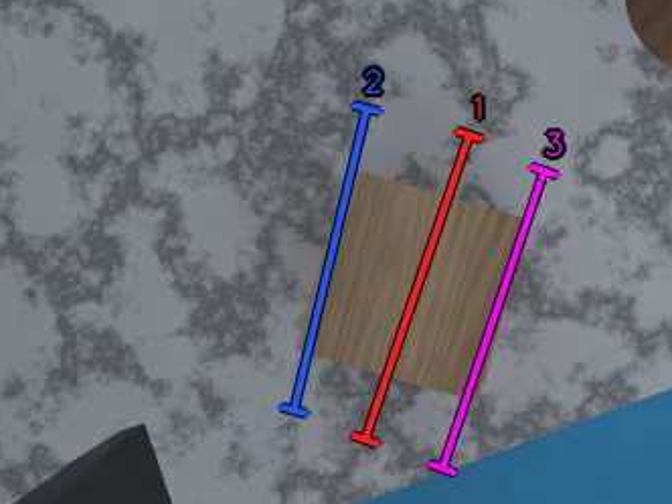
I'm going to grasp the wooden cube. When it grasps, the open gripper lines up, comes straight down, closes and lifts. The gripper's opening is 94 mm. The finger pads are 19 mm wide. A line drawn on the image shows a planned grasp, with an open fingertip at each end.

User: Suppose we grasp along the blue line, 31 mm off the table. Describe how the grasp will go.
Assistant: It's held firmly, and lifts cleanly.
